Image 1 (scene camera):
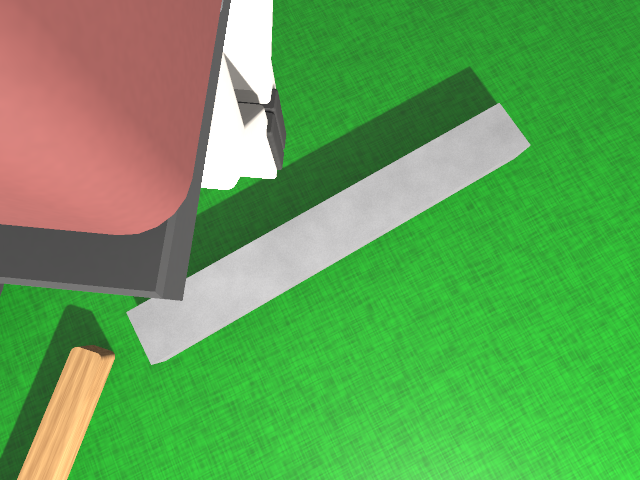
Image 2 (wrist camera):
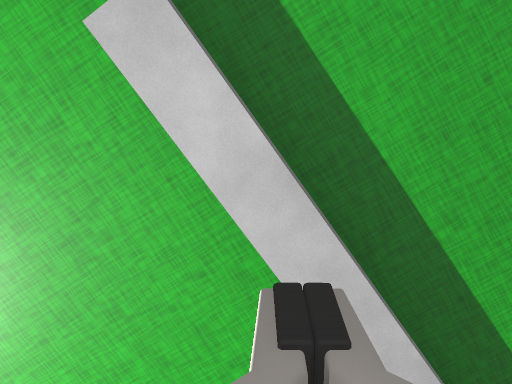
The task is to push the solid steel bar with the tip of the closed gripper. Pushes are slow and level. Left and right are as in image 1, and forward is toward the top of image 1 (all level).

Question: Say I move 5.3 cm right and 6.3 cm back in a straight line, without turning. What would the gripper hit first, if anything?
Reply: Nothing
